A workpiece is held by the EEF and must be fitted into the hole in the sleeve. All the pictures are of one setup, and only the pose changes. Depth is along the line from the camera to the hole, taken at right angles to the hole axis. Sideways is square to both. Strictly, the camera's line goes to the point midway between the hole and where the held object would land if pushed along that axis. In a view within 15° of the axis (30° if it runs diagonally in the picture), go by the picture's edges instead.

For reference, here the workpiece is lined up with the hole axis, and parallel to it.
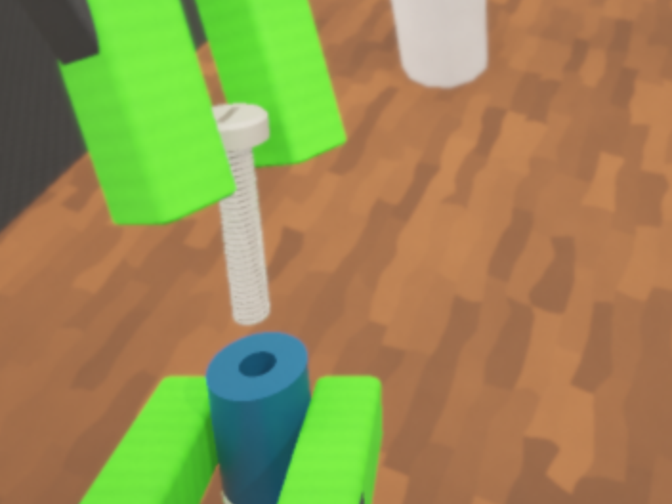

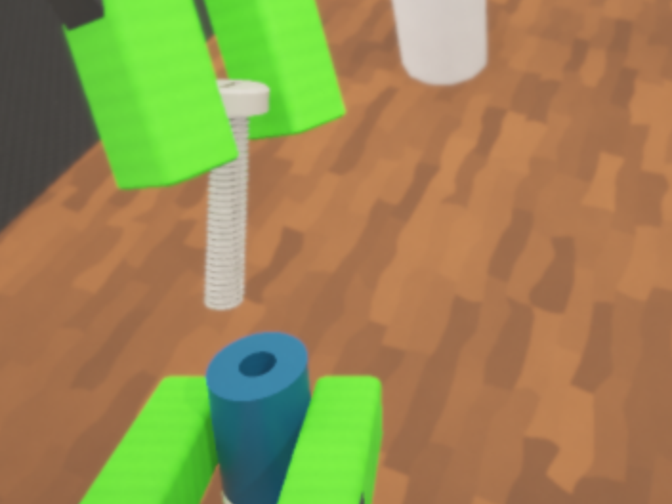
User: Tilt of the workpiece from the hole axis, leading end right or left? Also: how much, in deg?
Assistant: 8° left
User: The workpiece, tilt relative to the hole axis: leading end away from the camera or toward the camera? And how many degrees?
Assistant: 6° toward
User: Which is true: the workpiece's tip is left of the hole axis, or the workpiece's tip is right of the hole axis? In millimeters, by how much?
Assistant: 3.4 mm left
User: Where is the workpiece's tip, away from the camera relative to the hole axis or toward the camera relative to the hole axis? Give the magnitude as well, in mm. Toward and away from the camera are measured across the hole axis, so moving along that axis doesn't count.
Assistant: 1.1 mm toward

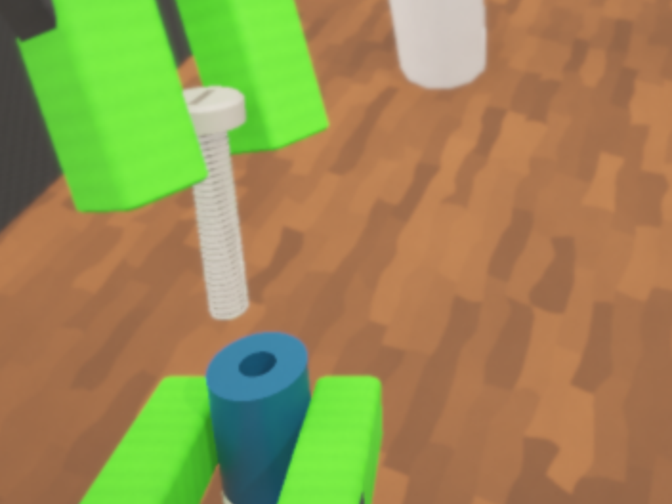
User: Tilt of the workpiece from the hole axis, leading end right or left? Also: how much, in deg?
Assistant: 0°
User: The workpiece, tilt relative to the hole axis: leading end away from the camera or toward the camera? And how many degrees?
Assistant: 0°
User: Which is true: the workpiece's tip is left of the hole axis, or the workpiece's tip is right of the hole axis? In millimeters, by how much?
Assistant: 2.8 mm left
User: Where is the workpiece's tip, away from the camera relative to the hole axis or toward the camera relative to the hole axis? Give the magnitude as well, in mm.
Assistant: 2.5 mm toward
